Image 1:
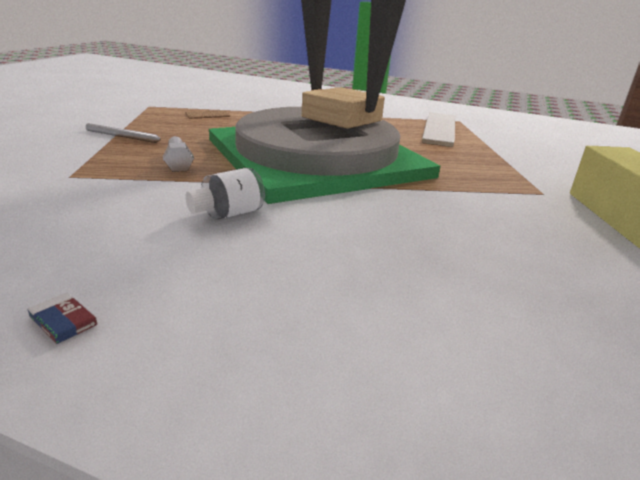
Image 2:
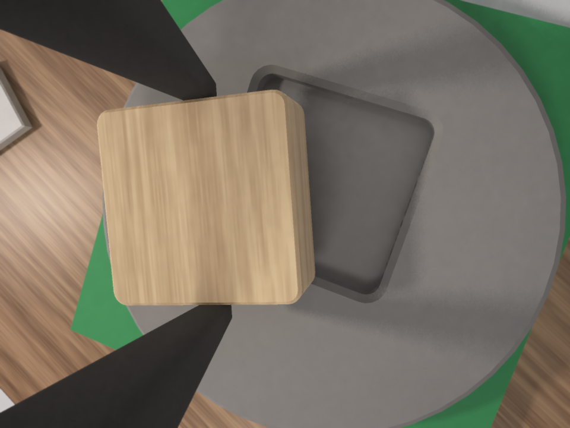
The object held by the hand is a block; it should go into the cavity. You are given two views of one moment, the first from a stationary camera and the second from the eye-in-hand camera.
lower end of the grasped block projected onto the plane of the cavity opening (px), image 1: (341, 122)
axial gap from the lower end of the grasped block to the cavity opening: 3.0 mm
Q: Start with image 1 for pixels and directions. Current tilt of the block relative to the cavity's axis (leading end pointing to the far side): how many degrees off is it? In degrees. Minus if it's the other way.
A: -2
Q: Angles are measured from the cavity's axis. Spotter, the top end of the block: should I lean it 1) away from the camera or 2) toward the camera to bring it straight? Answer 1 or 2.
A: 2
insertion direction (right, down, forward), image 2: [0.20, -0.06, 0.98]
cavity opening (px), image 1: (323, 128)
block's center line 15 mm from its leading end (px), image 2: (202, 203)
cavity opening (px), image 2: (317, 183)
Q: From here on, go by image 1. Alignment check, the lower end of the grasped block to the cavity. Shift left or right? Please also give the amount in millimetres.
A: 14.6 mm left
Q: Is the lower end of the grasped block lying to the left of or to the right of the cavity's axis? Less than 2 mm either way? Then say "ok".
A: right
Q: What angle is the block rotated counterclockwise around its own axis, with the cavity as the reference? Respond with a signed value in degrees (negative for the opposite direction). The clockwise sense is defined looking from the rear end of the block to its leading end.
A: +22
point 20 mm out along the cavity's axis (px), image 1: (325, 103)
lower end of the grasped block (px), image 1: (342, 118)
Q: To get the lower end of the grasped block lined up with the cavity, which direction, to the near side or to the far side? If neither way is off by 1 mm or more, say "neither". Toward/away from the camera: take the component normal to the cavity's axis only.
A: near side
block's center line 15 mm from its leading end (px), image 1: (343, 100)
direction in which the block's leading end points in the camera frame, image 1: [-0.06, 0.89, 0.45]
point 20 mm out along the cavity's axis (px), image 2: (306, 182)
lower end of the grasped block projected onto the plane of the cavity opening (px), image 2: (227, 199)
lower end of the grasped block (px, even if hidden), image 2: (223, 199)
